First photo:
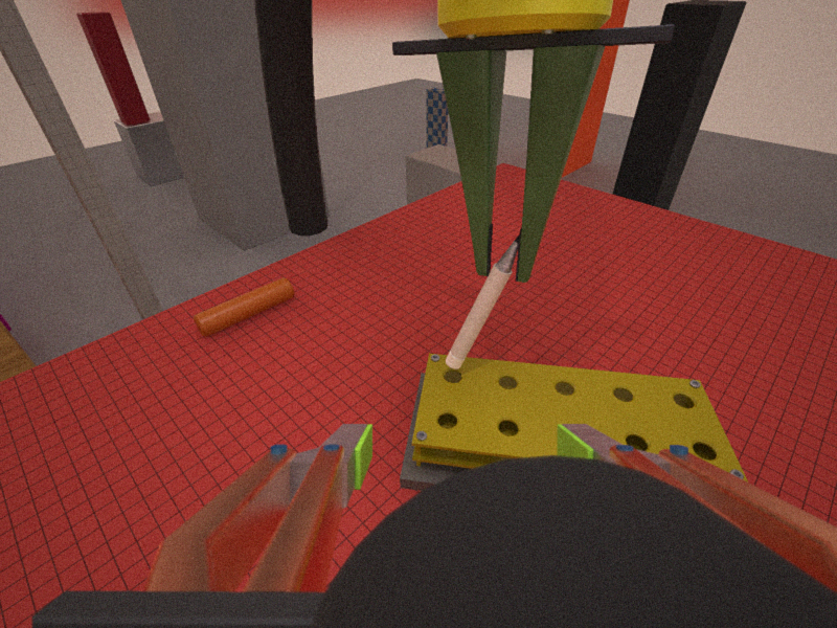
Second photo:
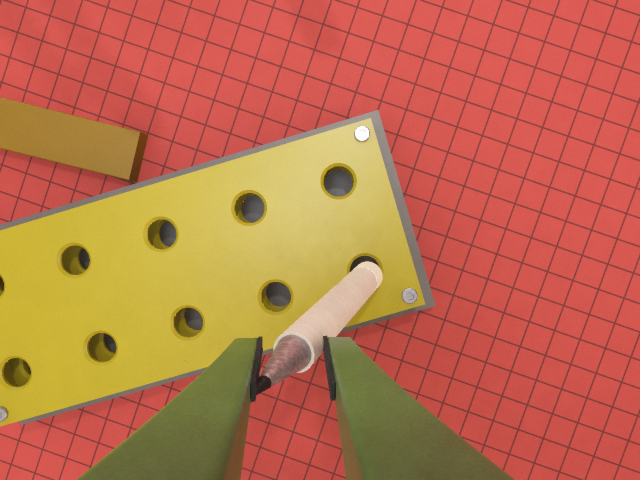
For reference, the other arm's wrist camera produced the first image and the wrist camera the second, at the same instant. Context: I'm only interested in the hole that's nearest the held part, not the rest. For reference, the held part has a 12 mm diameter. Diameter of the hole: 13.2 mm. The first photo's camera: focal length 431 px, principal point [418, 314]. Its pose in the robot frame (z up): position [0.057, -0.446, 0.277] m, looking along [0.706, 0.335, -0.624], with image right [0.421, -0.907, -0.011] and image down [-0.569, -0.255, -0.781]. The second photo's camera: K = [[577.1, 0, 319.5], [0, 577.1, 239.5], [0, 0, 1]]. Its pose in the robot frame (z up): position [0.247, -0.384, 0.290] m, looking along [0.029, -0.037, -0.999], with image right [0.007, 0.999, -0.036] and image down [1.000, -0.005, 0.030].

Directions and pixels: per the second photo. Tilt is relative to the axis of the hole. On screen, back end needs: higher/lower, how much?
Higher, 10°

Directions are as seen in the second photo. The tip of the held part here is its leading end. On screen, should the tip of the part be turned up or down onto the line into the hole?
down

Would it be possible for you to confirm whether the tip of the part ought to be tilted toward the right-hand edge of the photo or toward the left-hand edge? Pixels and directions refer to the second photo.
It ought to be tilted toward the left-hand edge.

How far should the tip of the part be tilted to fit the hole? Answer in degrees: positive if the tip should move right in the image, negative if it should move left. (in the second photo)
-17°

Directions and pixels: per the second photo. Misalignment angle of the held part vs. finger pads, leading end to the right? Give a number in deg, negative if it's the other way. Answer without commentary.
21

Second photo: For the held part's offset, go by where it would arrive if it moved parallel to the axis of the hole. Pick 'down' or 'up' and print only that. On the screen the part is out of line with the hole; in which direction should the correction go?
up

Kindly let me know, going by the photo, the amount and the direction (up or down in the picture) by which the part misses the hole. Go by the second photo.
Down, 1 mm
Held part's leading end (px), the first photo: [452, 363]
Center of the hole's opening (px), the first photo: [453, 375]
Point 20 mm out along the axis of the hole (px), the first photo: [454, 356]
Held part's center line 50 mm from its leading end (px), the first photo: [480, 311]
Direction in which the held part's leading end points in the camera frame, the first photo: [-0.32, 0.76, 0.57]
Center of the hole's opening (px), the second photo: [365, 271]
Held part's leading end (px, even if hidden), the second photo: [368, 275]
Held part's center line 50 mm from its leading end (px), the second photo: [331, 313]
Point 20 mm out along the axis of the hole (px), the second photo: [367, 275]
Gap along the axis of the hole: 11 mm
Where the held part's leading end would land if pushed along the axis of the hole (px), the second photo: [367, 272]
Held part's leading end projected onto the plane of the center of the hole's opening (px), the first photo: [452, 374]

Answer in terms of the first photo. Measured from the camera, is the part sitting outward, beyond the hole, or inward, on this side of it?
Outward

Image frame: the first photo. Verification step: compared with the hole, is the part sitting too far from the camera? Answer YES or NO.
YES

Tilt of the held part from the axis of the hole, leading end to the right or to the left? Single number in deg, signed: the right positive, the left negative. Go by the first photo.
-19

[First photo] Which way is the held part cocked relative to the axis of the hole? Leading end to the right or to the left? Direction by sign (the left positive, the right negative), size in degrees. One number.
19

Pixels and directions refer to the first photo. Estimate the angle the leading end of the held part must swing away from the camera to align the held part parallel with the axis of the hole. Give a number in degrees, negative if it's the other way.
4

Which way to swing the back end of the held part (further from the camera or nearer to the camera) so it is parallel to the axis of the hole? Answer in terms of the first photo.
Nearer
